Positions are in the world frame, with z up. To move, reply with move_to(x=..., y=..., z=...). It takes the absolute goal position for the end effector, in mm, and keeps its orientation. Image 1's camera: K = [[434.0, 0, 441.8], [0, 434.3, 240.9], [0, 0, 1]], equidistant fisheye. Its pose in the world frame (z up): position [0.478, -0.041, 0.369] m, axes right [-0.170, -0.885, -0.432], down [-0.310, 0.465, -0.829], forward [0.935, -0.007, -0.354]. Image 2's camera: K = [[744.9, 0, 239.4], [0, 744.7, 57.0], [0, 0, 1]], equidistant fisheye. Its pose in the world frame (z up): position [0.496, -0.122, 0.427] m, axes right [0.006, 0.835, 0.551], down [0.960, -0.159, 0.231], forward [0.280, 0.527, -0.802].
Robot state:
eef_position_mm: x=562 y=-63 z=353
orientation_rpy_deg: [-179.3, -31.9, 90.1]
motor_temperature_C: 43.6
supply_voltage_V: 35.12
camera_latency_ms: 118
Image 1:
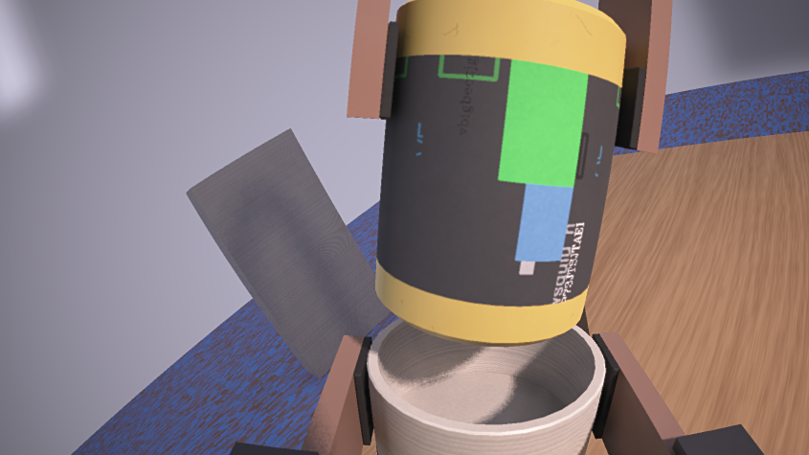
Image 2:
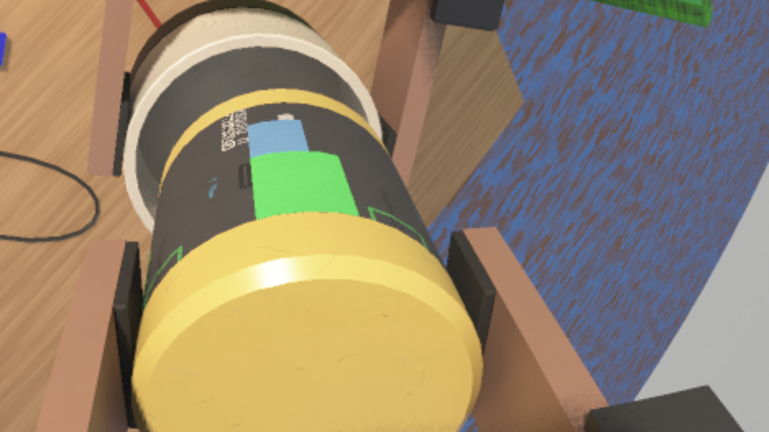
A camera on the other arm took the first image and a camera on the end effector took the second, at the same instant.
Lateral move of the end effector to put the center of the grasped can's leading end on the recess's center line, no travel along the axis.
move_to(x=561, y=-65, z=352)
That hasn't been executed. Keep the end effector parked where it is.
move_to(x=562, y=-63, z=353)
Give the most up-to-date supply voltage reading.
35.12 V
